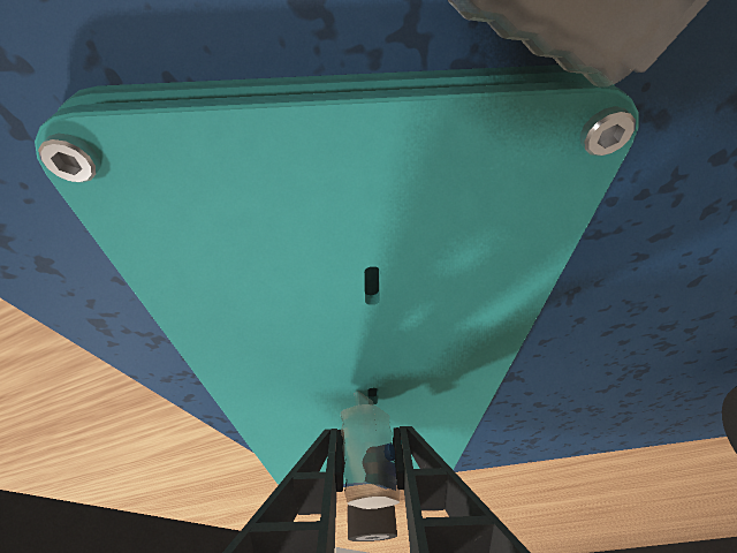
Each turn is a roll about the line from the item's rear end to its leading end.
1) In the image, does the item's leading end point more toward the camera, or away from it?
Away
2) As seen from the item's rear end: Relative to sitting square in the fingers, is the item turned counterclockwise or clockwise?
Counterclockwise
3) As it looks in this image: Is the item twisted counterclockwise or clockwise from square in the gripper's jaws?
Counterclockwise
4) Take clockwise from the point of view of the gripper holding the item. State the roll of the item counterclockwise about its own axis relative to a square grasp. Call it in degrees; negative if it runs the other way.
26
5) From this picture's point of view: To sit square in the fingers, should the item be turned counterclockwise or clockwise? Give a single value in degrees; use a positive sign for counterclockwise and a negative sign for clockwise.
-26
